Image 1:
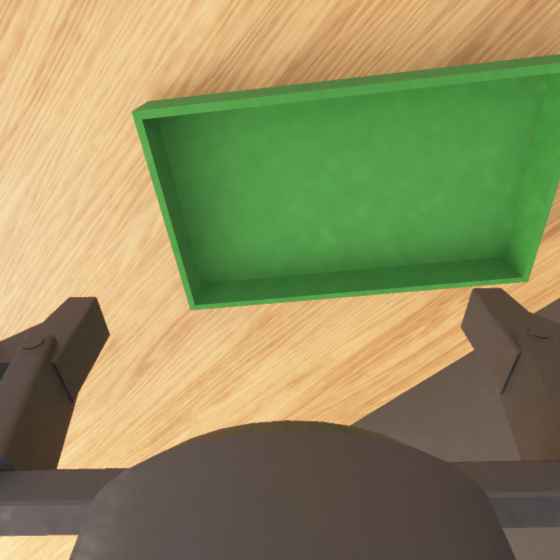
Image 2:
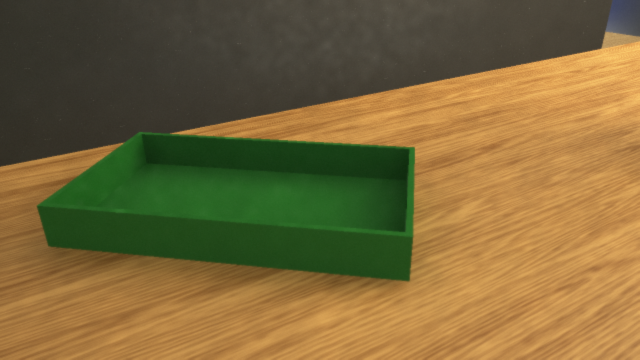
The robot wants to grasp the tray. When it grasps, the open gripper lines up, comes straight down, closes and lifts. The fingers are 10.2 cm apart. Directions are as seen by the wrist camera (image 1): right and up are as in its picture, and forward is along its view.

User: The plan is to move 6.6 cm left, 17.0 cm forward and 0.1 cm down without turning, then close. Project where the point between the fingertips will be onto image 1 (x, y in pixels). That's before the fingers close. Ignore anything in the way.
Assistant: (190, 294)

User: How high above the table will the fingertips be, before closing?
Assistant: 0.5 cm

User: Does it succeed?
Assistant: No.
